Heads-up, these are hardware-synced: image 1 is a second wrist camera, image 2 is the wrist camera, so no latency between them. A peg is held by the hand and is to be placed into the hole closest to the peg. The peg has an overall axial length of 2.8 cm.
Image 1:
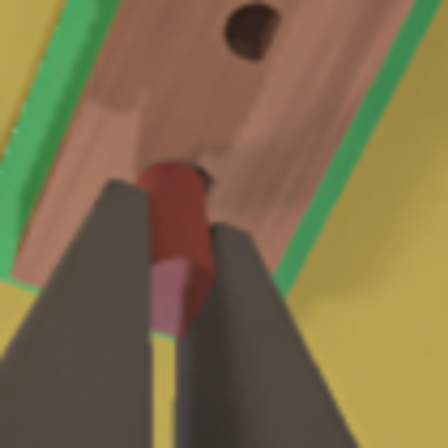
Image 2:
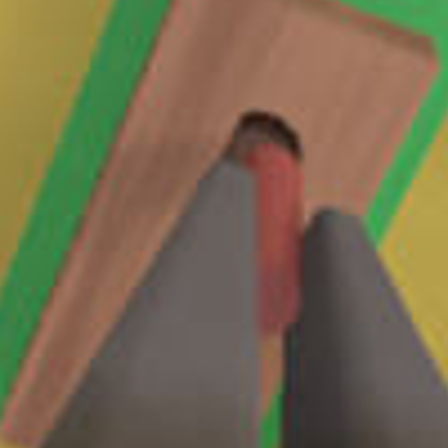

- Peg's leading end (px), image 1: (169, 196)
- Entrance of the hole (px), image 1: (176, 199)
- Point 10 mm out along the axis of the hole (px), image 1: (177, 232)
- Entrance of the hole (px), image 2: (255, 154)
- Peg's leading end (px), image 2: (262, 180)
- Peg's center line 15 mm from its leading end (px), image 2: (258, 238)
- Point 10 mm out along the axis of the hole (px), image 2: (254, 188)
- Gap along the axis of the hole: 3.5 mm
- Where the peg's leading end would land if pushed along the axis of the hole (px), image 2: (263, 168)
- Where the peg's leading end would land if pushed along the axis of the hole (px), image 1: (169, 185)

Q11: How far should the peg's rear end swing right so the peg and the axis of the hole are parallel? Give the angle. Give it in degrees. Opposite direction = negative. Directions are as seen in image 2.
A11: 1.7
